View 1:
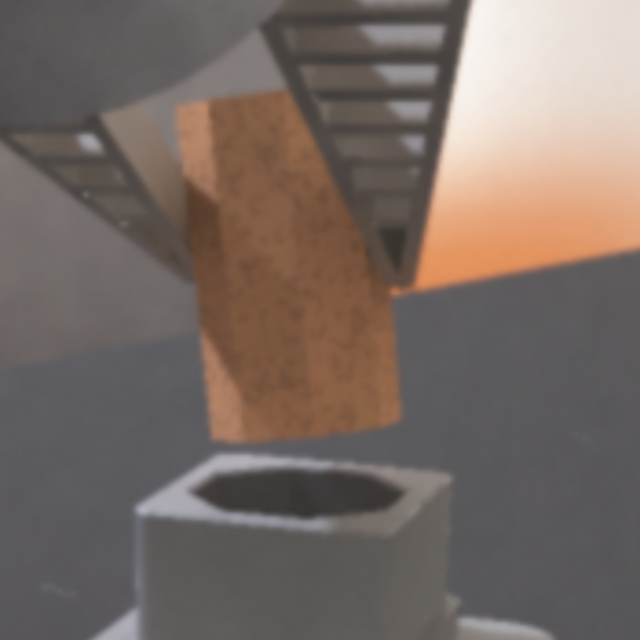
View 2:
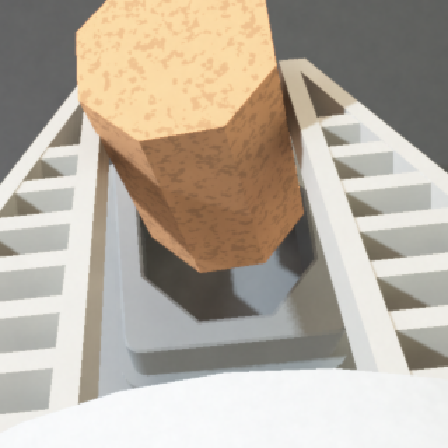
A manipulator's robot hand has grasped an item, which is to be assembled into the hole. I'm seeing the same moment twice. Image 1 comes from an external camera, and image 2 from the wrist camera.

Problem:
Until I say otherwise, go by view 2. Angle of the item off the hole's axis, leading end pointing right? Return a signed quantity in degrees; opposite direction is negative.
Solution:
9
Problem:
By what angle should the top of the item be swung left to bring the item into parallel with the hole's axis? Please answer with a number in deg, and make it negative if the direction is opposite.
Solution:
-9
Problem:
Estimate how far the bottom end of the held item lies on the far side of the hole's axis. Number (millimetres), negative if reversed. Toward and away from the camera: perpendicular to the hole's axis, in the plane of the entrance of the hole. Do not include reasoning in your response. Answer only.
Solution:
3.0
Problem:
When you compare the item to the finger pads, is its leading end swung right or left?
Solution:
Right
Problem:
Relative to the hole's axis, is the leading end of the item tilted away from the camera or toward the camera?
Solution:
Toward
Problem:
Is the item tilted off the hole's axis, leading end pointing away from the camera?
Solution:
No
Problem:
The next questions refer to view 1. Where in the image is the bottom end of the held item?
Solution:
(306, 429)
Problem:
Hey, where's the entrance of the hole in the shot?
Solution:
(298, 490)
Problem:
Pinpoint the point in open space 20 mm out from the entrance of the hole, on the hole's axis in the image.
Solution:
(300, 329)
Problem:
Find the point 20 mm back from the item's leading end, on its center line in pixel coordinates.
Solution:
(291, 265)
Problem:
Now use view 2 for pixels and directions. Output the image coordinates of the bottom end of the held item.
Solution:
(223, 196)
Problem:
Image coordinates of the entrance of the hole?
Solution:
(225, 232)
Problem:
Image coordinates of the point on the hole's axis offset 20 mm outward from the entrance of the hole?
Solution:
(227, 183)
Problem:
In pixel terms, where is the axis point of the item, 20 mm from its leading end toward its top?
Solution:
(201, 131)
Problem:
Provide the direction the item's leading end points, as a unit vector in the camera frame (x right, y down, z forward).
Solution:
[0.20, 0.55, 0.81]
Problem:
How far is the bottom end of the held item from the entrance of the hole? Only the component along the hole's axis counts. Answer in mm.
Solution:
7.1 mm
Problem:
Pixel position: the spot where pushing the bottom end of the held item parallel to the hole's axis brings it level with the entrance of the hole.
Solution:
(223, 213)
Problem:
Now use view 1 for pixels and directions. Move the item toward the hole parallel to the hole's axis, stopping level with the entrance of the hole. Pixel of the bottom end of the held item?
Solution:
(305, 485)
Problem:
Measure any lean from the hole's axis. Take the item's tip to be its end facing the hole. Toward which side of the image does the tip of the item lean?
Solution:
Right
